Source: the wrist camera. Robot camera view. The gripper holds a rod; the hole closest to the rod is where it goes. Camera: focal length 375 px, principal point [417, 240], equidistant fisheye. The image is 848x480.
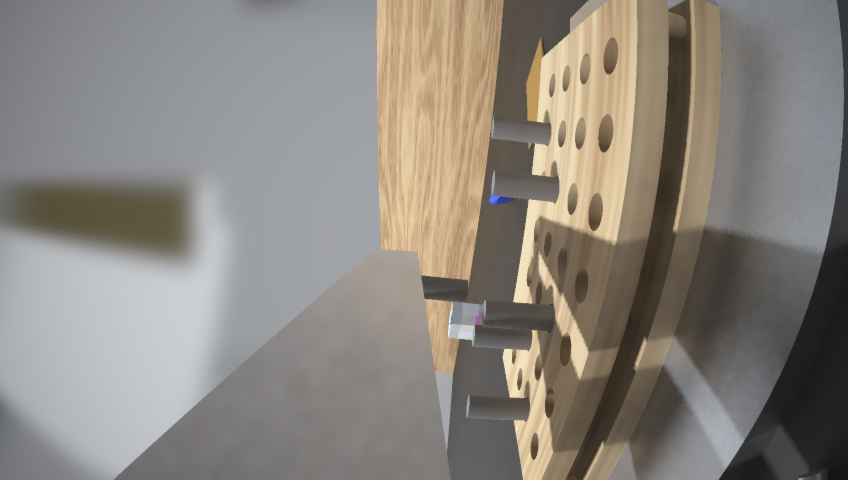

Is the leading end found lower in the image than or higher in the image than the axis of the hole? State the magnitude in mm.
lower, 1 mm
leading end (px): [466, 291]
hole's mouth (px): [538, 294]
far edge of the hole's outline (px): [535, 294]
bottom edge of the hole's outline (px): [537, 306]
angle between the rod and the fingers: 90°
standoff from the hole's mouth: 22 mm
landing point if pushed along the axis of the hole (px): [536, 297]
